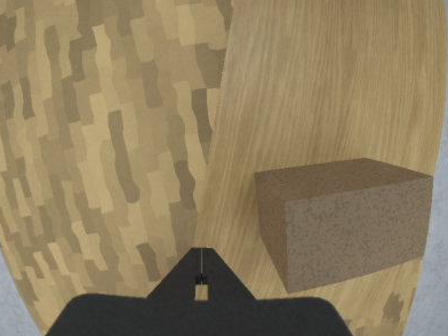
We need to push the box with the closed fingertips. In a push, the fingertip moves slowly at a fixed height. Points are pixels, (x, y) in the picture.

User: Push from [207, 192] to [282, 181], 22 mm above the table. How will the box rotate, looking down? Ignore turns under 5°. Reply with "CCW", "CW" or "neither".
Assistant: CW
